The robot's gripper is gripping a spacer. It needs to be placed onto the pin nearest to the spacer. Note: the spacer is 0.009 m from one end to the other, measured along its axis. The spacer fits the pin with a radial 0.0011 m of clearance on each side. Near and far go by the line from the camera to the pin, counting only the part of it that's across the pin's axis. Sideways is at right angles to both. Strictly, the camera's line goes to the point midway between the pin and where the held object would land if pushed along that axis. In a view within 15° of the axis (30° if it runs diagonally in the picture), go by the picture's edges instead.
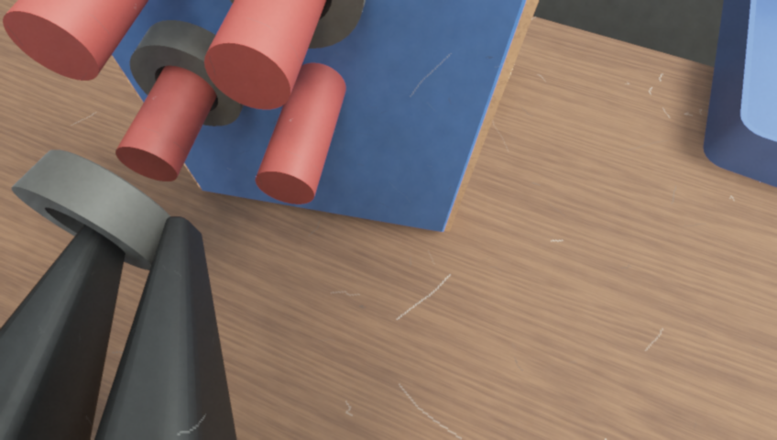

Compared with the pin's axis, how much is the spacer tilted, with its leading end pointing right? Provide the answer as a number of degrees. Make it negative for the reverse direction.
11
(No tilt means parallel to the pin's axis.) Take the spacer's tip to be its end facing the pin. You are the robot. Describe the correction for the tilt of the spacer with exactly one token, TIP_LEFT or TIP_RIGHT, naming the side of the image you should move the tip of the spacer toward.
TIP_LEFT
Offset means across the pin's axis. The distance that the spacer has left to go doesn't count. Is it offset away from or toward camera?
Toward
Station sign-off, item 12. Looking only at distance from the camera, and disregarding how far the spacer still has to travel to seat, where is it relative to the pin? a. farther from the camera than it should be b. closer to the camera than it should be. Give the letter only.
b
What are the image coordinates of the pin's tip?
(147,165)
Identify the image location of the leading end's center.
(118,196)
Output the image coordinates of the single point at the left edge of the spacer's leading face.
(49,153)
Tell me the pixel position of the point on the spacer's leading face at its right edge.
(178,234)
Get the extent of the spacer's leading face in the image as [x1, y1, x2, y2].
[49, 148, 180, 235]
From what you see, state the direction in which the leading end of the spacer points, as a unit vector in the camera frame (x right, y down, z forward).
[0.39, -0.80, 0.46]
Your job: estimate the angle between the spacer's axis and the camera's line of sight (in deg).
77°
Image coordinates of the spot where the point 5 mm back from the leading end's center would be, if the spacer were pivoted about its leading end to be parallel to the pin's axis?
(106,218)
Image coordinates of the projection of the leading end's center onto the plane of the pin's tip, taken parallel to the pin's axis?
(143,150)
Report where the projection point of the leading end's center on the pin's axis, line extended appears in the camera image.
(123,209)
